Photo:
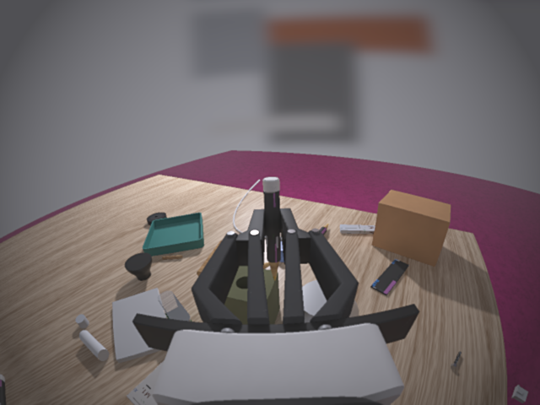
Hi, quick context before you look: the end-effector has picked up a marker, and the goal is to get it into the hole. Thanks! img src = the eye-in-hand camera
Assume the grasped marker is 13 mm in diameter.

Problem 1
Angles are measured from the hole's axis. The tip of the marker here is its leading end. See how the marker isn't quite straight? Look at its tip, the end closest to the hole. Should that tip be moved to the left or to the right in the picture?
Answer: Right
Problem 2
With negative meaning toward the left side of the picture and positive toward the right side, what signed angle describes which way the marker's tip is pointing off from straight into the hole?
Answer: -2°
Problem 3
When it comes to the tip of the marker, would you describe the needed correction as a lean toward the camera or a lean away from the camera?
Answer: Away
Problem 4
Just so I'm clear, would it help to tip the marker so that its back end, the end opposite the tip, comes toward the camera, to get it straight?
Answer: Yes
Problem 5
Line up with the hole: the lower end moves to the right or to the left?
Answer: left
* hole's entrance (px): (245,282)
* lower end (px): (274,280)
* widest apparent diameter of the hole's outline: 19 px
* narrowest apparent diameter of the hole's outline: 13 px
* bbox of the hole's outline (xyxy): [235, 276, 254, 289]
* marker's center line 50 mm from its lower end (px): (273,235)
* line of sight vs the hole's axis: 47°
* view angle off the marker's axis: 50°
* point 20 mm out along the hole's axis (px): (242,266)
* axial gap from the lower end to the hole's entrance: 0.2 mm
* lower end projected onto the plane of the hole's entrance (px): (274,280)
